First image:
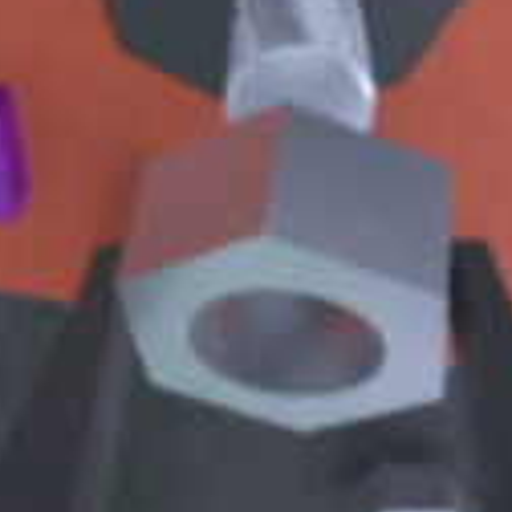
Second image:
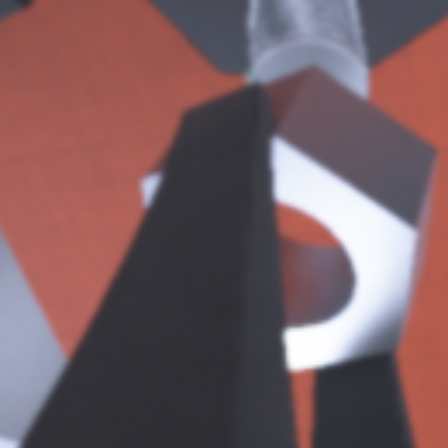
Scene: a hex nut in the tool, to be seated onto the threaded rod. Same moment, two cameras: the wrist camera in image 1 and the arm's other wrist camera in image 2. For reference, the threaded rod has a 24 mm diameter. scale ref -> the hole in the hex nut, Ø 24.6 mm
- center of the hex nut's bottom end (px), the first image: [304, 217]
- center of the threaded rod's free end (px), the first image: [300, 111]
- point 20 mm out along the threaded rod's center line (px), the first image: [303, 181]
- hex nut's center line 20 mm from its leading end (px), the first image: [286, 344]
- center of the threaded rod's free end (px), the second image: [307, 94]
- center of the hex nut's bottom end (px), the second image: [312, 186]
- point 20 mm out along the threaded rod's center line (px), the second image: [310, 155]
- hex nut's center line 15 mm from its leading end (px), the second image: [284, 244]
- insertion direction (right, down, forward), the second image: [0.04, -0.52, 0.85]
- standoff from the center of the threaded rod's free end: 28.7 mm
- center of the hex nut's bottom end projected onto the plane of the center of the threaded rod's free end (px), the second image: [308, 94]
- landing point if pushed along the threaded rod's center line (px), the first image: [300, 111]

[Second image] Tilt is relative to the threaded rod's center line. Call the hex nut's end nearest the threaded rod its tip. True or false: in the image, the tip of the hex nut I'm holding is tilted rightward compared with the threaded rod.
True

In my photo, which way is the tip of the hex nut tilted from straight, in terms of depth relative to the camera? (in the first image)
Toward the camera
